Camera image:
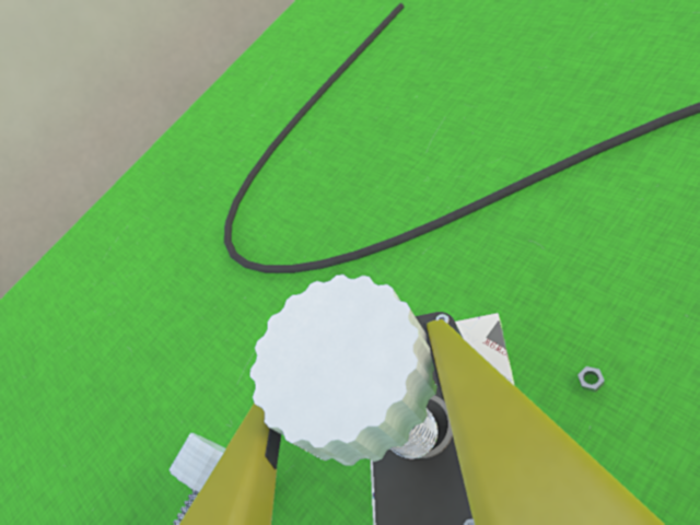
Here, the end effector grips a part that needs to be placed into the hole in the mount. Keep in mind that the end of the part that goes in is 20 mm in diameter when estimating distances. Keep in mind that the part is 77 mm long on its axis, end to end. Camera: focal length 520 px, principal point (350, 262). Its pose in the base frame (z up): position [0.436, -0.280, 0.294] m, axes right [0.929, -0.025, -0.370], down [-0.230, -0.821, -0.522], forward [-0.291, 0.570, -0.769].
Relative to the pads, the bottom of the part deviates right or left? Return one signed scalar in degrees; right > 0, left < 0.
0
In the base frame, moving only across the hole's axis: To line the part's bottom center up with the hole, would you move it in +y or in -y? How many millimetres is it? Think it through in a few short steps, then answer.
Move right ≈ 1.6 mm, along [1.00, -0.03, 0.00]
Move down in the image ≈ -5.4 mm, along [-0.03, -1.00, 0.00]
y: 1.6 × -0.03 + -5.4 × -1.0 = 5.4 mm
Answer: +y, 5.4 mm
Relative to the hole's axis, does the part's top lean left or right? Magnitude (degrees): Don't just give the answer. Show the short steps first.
Bottom at (412, 432)
50 mm back along its center line: (366, 388)
If it were straight, that would be at (367, 387)
The difference has a component of 0.7 px left
At about 3.13 px/mm, that's 0.7 / 3.13 = 0.2 mm
Its top leans asin(0.2 / 50) = 0° that way
Answer: 0 degrees
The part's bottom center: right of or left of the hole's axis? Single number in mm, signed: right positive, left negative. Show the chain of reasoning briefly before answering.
Bottom at (412, 432), hole at (421, 424)
Gap along the axis ≈ 8.9 mm
Pushed straight in, it lands at (419, 438)
Its miss has a component of 3.9 px left
Scale that way ≈ 2.49 px/mm
Offset = 3.9 / 2.49 = 1.6 mm
Answer: -1.6
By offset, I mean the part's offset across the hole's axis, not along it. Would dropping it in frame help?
No
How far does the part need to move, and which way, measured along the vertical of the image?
5.4 mm toward the top
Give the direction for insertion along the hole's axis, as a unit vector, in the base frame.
[0.00, 0.00, -1.00]
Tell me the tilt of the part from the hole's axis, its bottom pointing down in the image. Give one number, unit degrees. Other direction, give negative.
0
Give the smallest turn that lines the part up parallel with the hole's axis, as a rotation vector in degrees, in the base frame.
[0, 0, 0]
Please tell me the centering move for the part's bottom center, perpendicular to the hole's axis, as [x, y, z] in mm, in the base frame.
[1.7, 5.4, 0.0]
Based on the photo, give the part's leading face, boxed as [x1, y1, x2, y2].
[389, 408, 436, 457]
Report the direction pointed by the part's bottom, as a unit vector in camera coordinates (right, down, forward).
[0.37, 0.52, 0.77]
